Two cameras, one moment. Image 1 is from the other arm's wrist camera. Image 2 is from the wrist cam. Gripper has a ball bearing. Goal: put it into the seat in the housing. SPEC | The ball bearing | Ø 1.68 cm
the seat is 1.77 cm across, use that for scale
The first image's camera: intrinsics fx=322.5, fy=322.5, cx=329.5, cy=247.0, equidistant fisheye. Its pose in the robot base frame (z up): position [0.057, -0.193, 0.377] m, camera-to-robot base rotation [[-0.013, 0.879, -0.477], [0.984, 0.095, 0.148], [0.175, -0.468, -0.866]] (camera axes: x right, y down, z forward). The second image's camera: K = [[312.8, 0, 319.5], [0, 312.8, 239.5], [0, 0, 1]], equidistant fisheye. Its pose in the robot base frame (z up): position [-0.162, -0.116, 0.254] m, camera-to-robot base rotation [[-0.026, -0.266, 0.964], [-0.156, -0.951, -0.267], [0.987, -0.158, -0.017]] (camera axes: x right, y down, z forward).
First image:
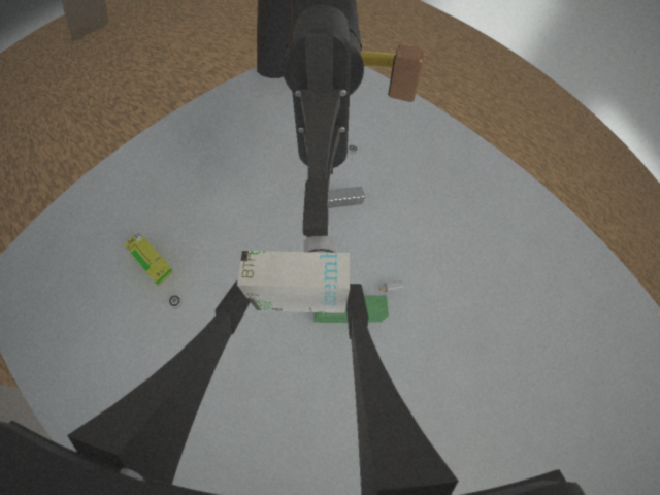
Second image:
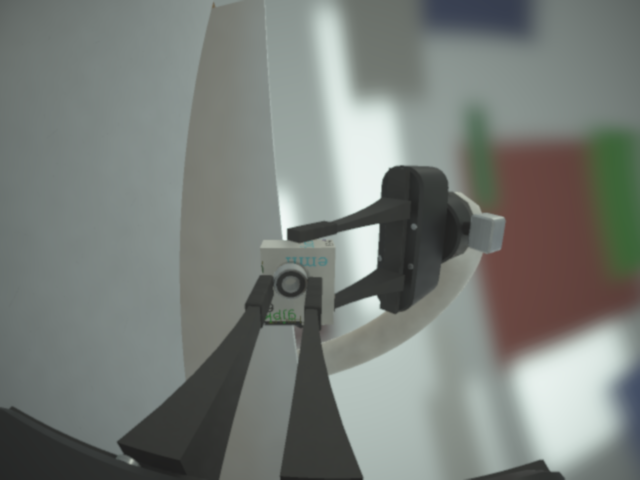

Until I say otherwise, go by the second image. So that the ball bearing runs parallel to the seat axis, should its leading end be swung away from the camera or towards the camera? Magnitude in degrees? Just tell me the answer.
away, 2°
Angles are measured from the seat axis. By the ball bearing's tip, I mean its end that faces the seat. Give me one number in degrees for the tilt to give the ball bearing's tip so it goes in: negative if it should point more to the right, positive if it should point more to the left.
-5°
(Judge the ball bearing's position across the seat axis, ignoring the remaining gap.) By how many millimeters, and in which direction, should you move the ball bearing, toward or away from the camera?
3.8 mm away from the camera
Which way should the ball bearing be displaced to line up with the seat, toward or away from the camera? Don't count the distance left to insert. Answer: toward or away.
away
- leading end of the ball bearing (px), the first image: (320,253)
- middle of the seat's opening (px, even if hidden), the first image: (311,272)
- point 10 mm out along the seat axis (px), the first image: (312,253)
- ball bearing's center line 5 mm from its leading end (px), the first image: (320,244)
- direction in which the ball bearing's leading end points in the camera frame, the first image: [0.03, 0.93, -0.37]
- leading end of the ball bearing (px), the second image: (290,278)
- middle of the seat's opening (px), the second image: (291,278)
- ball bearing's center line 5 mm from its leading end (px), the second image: (290,283)
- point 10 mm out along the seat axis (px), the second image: (291,285)
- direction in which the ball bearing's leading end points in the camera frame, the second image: [-0.14, -0.31, 0.94]
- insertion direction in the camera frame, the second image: [-0.06, -0.26, 0.96]
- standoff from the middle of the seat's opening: 10.3 mm
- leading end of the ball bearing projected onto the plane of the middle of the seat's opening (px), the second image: (290,271)
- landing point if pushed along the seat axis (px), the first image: (319,272)
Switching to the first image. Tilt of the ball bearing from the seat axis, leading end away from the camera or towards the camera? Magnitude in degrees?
away, 4°
